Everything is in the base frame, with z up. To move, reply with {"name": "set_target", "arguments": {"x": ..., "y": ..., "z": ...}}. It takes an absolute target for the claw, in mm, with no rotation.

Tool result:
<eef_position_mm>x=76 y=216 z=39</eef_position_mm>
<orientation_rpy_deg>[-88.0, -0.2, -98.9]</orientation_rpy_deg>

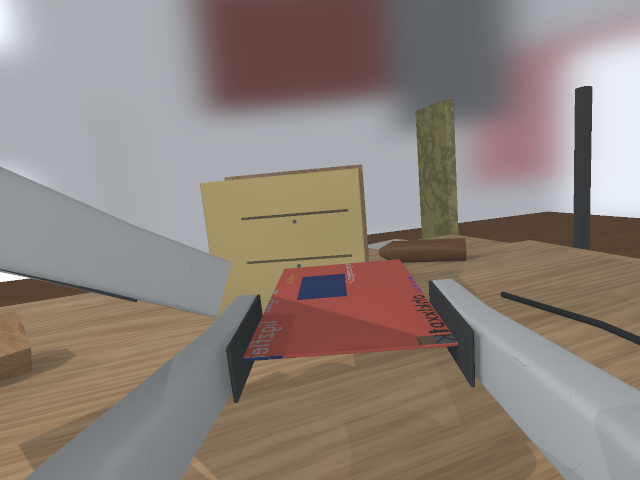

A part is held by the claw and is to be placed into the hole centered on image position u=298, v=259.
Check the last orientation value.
[-88.0, -0.2, -98.9]

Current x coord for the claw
76
